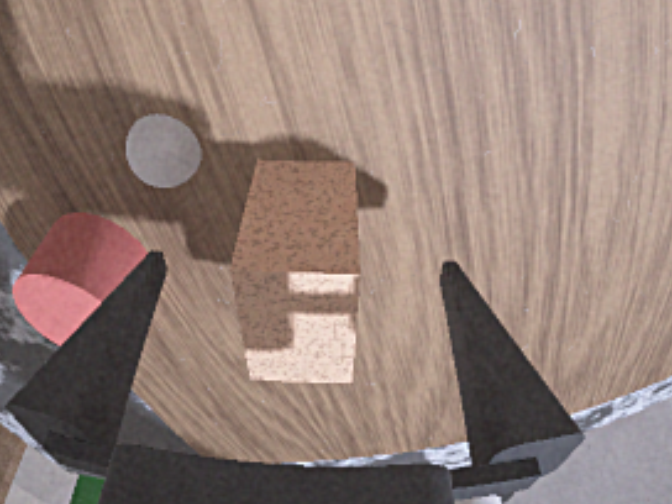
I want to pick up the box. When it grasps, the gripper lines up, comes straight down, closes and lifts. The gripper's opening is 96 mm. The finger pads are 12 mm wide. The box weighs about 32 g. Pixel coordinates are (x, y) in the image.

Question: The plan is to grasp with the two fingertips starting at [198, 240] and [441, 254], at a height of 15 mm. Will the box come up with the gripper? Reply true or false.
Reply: true
